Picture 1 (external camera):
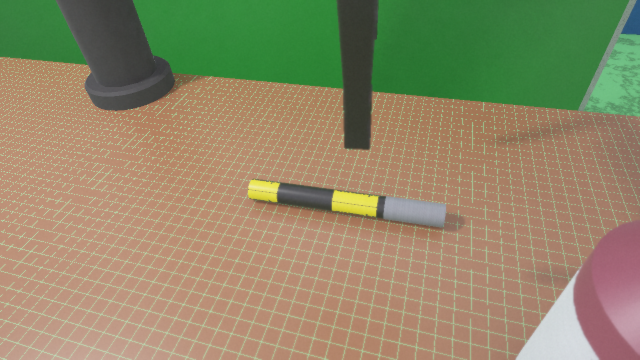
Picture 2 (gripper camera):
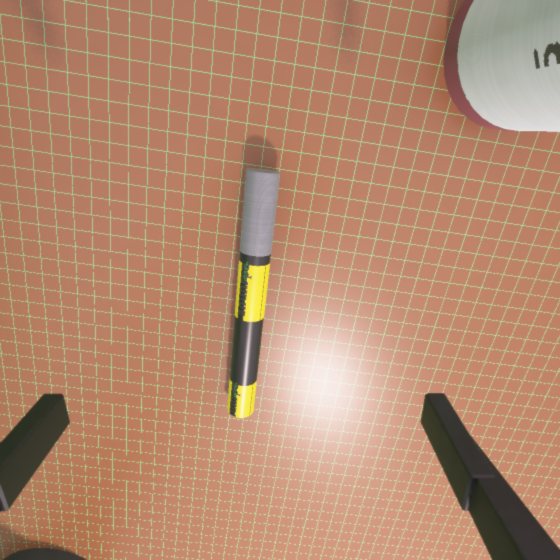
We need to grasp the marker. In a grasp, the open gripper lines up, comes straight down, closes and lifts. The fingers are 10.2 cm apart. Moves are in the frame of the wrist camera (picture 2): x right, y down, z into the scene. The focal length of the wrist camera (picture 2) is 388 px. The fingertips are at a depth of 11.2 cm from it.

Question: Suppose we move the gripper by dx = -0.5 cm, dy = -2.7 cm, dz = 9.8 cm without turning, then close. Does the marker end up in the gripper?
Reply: Yes

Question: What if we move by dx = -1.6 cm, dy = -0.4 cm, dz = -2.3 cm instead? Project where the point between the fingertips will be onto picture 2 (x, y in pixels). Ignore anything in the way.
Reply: (165, 424)

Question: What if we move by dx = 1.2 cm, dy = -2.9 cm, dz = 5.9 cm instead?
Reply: (283, 296)

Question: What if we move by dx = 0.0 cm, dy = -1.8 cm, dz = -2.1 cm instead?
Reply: (234, 360)

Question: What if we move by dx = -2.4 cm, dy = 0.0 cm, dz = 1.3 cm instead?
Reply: (173, 394)

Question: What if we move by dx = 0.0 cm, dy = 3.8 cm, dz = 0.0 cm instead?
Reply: (244, 538)

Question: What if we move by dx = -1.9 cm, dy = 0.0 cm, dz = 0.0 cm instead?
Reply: (180, 407)

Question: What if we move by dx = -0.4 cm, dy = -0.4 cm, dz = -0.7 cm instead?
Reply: (229, 402)

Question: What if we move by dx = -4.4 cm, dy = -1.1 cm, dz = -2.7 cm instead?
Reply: (30, 397)
